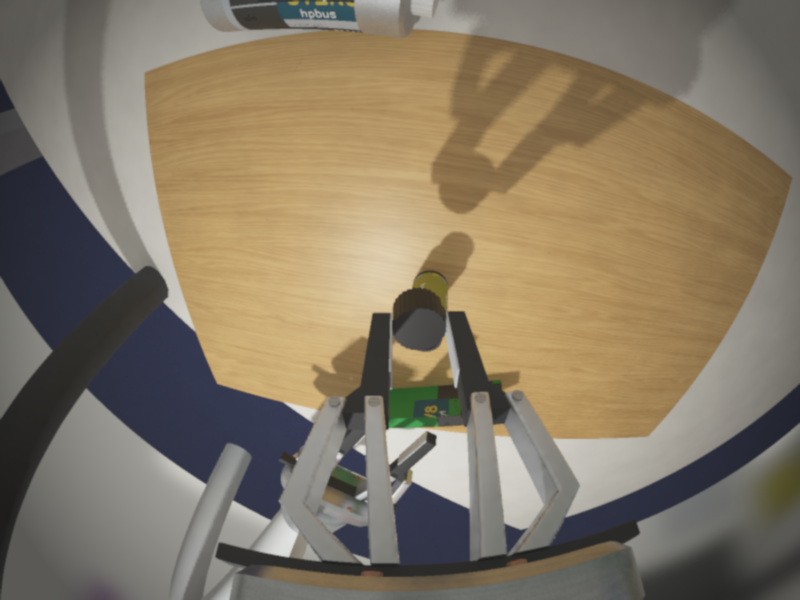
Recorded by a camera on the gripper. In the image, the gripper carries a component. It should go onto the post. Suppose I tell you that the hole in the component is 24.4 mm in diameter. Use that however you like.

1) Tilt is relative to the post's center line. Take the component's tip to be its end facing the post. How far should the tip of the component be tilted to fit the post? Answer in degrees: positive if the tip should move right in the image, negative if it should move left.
+8°
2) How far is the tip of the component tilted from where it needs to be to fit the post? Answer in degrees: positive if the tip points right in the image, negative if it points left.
-8°
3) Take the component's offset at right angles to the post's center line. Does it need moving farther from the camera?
Yes.
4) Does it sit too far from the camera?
No.
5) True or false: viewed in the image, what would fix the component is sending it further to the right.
True
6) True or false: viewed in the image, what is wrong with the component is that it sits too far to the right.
False
